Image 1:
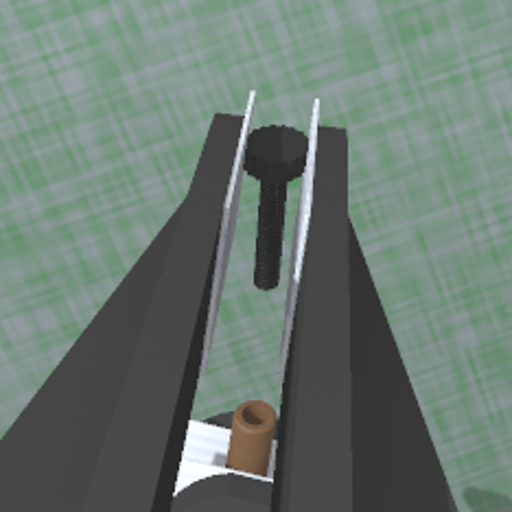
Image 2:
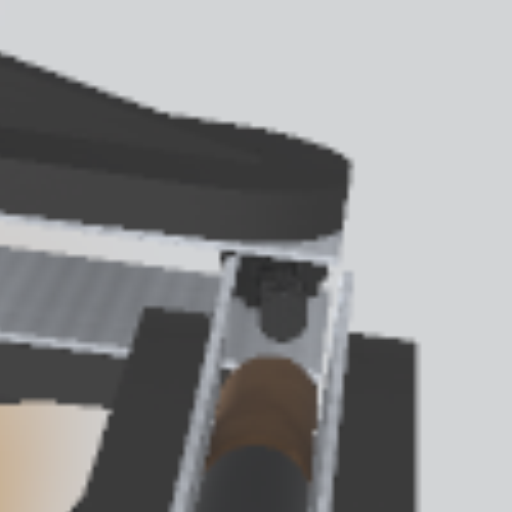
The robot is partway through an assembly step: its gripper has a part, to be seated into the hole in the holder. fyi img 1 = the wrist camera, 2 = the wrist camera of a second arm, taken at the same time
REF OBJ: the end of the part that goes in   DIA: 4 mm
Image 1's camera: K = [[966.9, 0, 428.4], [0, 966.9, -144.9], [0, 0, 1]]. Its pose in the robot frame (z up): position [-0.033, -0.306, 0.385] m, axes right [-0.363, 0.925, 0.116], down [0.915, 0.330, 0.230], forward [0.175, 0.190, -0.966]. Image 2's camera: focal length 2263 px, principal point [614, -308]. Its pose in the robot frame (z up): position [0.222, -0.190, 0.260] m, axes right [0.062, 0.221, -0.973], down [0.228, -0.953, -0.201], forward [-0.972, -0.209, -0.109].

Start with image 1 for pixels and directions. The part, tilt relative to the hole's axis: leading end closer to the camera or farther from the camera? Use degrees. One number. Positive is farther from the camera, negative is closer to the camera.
3.9
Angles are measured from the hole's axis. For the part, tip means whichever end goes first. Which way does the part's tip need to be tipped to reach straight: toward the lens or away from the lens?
Toward the lens, by 3.9°.
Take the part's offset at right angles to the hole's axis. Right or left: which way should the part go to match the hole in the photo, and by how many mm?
Right, 1.5 mm
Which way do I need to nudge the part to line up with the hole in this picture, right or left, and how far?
Right, 1.5 mm
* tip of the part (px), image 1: [266, 282]
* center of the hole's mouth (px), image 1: [255, 414]
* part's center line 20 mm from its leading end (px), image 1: [275, 167]
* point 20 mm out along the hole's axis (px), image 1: [273, 302]
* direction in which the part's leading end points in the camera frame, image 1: [-0.11, 0.96, 0.27]
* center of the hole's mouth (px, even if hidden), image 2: [268, 402]
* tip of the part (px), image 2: [283, 318]
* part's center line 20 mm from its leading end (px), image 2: [276, 260]
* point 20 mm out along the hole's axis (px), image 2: [283, 311]
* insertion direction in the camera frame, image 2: [0.10, 0.03, -0.99]
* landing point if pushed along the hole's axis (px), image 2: [266, 424]
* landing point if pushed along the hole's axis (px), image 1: [245, 413]
